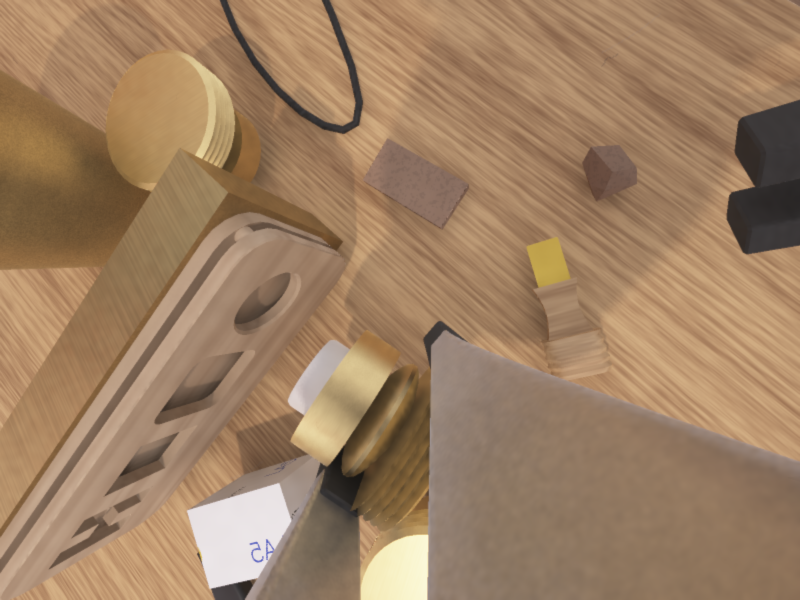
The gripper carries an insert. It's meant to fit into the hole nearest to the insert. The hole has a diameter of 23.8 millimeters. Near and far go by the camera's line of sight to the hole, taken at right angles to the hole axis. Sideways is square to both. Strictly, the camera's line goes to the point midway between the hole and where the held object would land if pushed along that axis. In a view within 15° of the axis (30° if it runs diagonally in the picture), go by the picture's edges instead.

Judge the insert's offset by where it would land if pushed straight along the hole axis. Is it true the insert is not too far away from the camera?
Yes
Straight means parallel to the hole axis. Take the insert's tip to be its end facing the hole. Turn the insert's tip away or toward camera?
away
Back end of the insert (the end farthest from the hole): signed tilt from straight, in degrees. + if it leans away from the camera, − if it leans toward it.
8°
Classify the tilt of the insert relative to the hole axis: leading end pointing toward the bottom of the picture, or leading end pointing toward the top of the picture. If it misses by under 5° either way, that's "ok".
Down
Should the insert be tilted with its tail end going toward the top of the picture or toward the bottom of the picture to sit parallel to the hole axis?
Down
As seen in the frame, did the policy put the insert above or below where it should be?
Below
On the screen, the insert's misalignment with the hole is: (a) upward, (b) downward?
(b) downward
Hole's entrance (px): (269,304)
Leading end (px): (311,370)
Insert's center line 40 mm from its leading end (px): (426,448)
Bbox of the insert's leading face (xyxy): [288, 340, 332, 401]
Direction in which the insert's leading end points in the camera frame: [-0.83, -0.55, 0.03]
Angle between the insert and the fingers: 81°
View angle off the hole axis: 64°
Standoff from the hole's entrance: 25.2 mm
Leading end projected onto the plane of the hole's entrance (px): (254,313)
